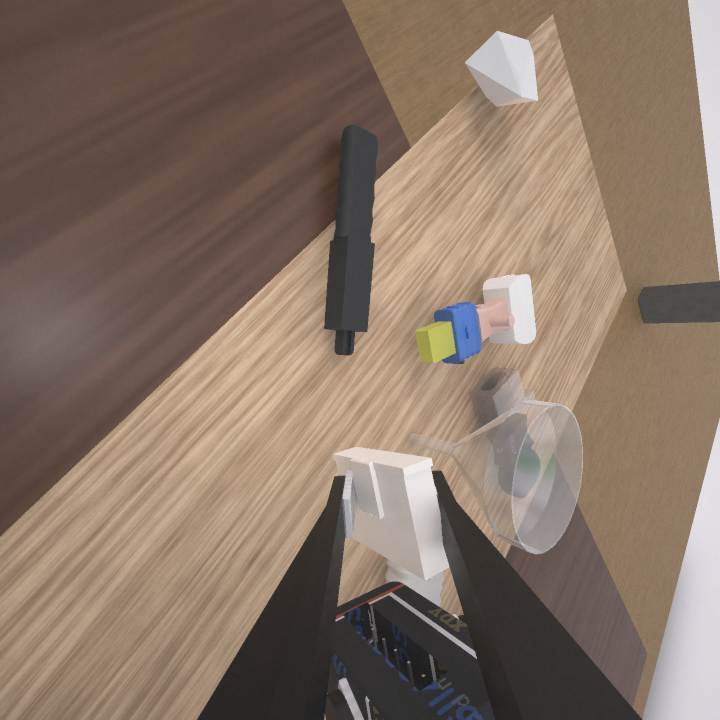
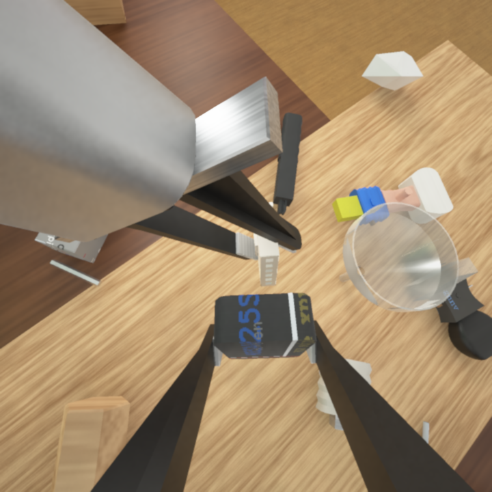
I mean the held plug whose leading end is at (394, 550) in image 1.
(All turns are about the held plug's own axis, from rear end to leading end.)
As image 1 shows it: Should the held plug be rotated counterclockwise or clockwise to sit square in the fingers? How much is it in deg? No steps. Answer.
clockwise, 32°
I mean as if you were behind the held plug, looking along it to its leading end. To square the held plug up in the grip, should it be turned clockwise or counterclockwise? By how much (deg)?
clockwise, 32°
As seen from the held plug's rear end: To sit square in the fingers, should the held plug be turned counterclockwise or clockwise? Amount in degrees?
clockwise, 32°
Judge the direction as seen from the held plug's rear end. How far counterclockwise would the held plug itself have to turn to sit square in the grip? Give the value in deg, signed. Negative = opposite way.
-32
